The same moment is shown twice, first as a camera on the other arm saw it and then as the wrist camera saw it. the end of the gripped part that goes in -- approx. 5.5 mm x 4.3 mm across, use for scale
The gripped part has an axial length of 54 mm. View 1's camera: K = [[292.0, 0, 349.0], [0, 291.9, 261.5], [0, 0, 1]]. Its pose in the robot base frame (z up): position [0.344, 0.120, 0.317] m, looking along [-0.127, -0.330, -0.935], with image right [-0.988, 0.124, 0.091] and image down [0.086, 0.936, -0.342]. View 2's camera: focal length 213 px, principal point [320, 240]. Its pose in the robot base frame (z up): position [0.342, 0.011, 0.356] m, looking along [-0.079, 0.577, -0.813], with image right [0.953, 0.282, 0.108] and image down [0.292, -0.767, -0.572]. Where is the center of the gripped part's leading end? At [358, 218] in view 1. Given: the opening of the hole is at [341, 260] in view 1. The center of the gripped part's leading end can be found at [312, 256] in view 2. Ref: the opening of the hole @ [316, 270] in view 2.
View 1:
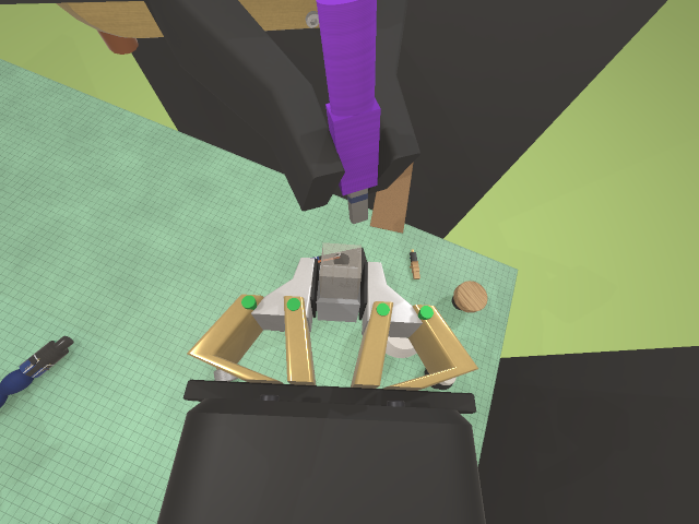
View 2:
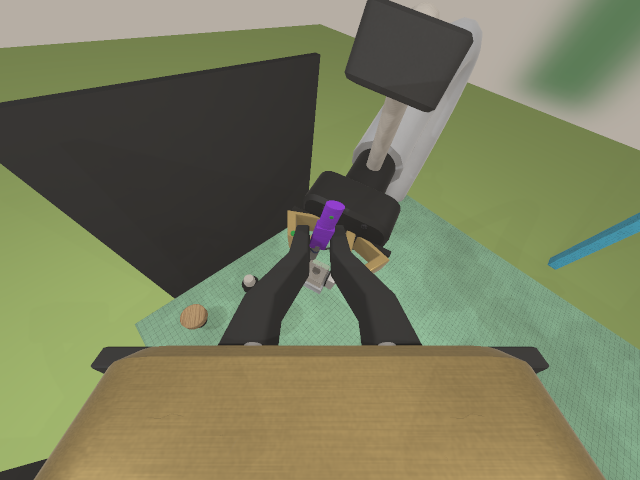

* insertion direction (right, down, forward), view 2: [-0.04, 0.38, 0.92]
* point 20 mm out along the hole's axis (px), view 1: [344, 224]
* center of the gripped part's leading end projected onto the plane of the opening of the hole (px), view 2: [311, 266]

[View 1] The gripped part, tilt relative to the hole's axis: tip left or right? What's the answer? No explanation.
right
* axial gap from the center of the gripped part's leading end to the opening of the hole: 24 mm

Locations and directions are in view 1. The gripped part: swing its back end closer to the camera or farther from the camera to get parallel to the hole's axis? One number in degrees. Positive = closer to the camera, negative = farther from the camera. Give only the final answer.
-10

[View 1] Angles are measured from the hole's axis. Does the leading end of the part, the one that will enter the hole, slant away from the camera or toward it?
away
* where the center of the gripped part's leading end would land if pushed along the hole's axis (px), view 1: [352, 262]

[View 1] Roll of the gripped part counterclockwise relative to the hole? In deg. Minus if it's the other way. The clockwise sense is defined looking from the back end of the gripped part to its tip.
+20

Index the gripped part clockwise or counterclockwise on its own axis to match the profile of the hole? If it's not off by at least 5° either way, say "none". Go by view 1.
clockwise
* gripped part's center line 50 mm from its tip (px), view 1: [348, 26]
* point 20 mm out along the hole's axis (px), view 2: [317, 262]
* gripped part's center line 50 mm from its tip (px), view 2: [333, 210]

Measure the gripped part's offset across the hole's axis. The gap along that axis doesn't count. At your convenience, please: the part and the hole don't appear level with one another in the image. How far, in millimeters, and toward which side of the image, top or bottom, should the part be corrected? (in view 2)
Toward the bottom, 3 mm

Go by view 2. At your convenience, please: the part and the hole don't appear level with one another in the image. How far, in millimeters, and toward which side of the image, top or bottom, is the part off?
Toward the top, 3 mm
